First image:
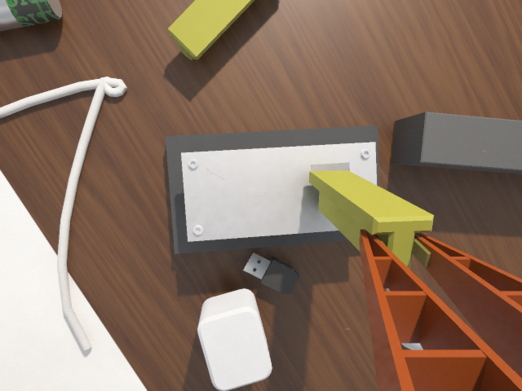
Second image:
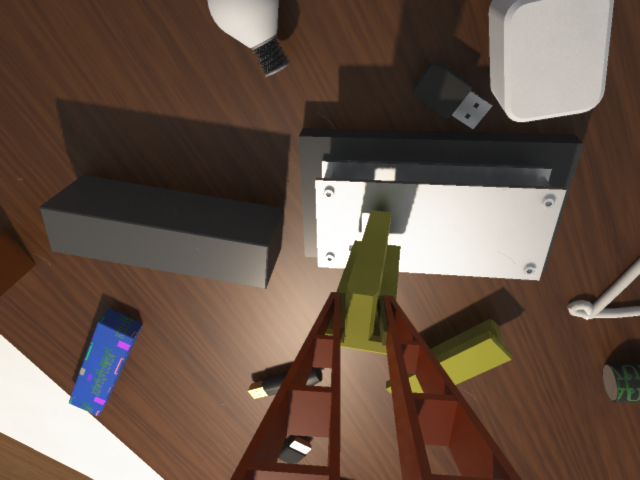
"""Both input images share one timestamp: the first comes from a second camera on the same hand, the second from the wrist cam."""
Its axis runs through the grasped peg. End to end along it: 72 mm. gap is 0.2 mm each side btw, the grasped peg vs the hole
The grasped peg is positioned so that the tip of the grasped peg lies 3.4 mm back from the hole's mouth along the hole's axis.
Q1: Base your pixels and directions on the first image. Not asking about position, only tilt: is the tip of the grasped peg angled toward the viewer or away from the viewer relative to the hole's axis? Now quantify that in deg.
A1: Toward, 6 deg

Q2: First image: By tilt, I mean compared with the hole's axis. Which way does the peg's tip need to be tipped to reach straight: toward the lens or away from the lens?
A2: Away from the lens, by 6°.

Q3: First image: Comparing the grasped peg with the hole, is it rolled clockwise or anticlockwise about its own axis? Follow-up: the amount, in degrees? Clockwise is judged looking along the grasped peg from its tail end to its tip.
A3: Clockwise, 3 deg

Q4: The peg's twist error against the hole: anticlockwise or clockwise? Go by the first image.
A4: The twist error is clockwise.

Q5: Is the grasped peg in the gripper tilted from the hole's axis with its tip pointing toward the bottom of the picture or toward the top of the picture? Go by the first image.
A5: Up

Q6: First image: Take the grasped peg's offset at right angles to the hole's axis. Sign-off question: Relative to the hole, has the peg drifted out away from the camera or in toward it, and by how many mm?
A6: In toward the camera, 2.3 mm

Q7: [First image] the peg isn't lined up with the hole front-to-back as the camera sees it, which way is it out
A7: forward, toward the camera

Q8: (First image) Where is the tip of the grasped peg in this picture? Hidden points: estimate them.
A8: [327, 189]

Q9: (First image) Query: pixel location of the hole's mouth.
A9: [330, 183]

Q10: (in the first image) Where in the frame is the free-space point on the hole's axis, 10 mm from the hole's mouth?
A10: [336, 184]

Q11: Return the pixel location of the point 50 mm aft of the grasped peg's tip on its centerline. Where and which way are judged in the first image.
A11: [371, 223]

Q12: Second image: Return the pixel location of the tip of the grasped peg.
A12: [378, 232]

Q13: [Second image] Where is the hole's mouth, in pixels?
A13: [371, 233]

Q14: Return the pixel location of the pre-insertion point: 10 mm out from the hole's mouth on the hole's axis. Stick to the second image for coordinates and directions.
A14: [370, 246]

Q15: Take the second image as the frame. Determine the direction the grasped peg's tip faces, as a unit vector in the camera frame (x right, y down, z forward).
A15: [0.20, -0.36, 0.91]

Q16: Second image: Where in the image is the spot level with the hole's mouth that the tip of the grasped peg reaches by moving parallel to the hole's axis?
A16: [379, 228]

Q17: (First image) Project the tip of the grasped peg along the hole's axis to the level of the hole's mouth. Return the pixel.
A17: [325, 189]
